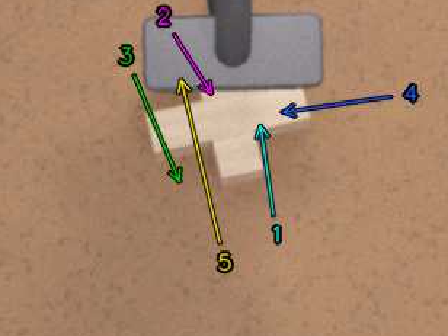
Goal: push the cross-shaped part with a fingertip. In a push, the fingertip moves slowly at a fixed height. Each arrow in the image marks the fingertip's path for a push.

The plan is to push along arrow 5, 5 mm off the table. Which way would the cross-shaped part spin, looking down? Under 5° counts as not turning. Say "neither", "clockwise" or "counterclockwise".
clockwise
